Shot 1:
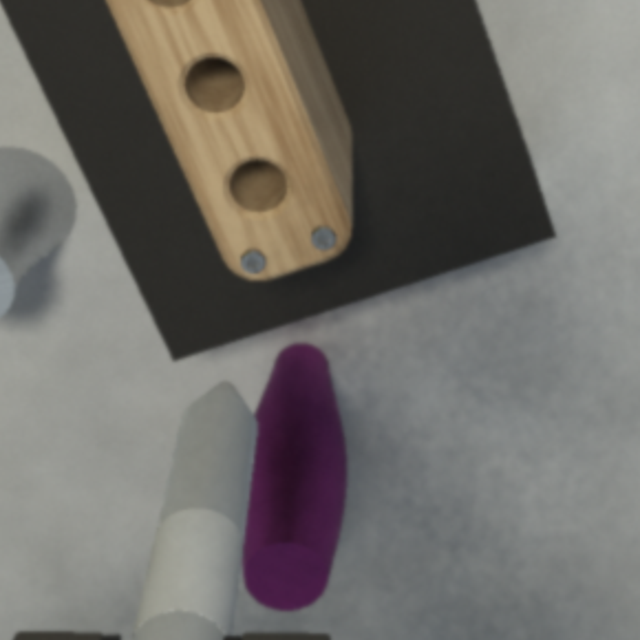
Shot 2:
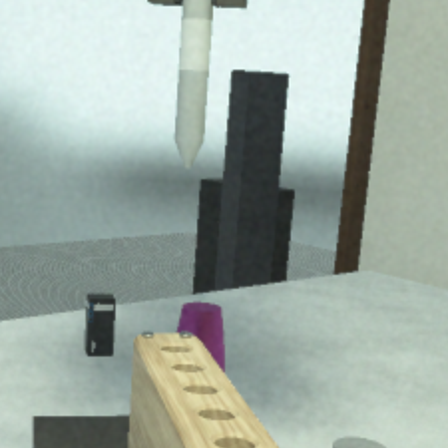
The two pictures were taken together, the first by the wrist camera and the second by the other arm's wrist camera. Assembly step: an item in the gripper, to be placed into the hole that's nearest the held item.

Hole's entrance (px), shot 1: (257, 188)
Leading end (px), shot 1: (225, 388)
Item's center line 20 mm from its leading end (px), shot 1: (209, 481)
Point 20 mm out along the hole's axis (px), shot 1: (249, 238)
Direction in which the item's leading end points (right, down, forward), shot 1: [-0.01, -0.35, 0.94]
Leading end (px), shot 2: (187, 167)
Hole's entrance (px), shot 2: (175, 347)
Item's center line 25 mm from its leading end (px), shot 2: (192, 90)
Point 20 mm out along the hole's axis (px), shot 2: (179, 292)
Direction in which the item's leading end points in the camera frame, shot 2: [-0.05, 0.97, 0.25]
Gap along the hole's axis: 62.8 mm
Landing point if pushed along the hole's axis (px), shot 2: (175, 346)
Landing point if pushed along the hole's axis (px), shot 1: (258, 194)
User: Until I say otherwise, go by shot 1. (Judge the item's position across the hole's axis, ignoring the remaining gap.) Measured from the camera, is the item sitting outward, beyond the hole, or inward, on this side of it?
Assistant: Outward
